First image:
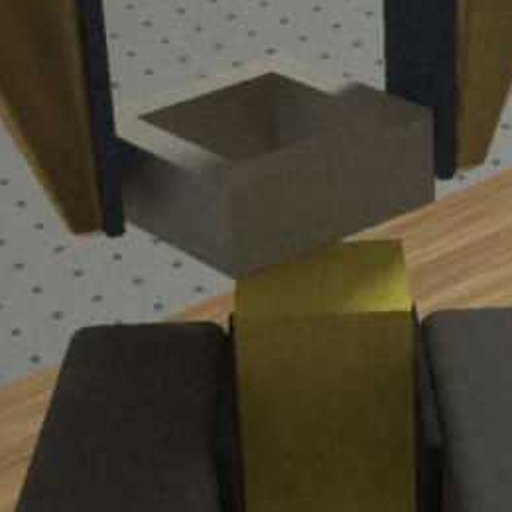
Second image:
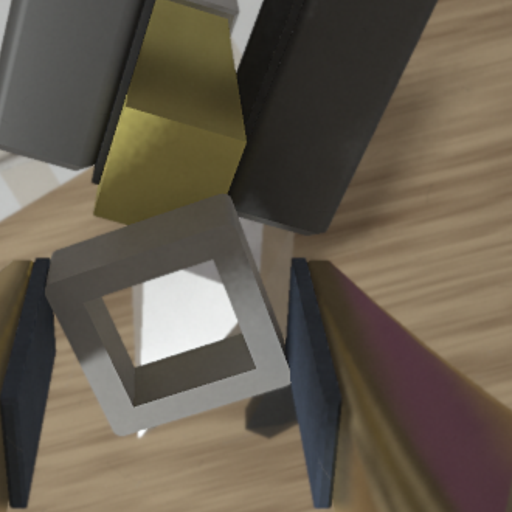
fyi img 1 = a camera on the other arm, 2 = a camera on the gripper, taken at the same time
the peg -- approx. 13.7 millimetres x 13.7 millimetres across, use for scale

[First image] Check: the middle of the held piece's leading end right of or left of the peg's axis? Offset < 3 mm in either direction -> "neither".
Left
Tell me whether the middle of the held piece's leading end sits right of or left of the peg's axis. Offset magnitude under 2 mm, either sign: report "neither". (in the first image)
Left
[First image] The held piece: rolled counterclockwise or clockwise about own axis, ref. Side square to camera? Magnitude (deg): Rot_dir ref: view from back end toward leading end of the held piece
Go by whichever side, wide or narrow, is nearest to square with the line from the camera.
Counterclockwise, 35°
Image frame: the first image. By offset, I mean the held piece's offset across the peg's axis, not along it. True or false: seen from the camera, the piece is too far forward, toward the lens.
False
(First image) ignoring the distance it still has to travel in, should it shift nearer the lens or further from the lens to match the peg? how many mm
nearer the lens, 14.5 mm
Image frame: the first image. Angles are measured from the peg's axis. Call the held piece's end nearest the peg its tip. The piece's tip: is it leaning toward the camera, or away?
away
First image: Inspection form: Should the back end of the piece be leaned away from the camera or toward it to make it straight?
The back end should be leaned 2° away from the camera.
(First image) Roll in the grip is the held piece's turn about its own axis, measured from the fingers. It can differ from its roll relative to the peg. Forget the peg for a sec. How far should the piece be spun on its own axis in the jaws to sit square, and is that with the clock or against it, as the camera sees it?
20 degrees with the clock
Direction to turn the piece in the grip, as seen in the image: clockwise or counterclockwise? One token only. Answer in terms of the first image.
clockwise
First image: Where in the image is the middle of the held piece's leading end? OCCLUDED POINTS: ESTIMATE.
[262, 203]
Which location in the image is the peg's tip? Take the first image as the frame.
[320, 276]
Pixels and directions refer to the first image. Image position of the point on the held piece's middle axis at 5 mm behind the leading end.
[258, 149]
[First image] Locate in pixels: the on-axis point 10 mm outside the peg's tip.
[315, 159]
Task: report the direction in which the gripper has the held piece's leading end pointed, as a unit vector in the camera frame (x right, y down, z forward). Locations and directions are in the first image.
[0.08, 0.87, 0.48]
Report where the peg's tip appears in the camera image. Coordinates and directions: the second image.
[168, 179]
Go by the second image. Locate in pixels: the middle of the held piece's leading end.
[170, 299]
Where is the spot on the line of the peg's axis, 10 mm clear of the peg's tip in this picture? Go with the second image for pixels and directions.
[167, 221]
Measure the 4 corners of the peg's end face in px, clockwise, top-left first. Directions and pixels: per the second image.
[125, 106], [246, 142], [207, 247], [92, 215]
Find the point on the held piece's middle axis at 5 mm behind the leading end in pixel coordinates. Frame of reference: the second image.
[171, 321]
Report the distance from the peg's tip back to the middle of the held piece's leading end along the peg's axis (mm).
0.7 mm
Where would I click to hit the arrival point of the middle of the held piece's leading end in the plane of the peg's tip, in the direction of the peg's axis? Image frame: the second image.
[170, 296]
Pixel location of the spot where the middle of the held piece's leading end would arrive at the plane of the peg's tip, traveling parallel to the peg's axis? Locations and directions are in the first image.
[263, 210]
